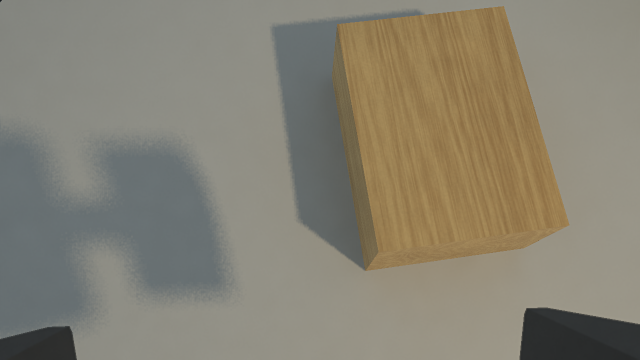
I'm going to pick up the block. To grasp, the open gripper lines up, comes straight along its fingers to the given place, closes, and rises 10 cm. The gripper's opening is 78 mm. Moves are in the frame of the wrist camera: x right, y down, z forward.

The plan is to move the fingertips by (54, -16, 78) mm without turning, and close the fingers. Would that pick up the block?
No.

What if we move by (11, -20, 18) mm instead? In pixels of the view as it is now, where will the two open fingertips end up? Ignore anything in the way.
(168, 231) and (539, 219)

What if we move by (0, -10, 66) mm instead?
(177, 250) and (439, 241)

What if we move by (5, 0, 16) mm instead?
(139, 331) and (518, 316)
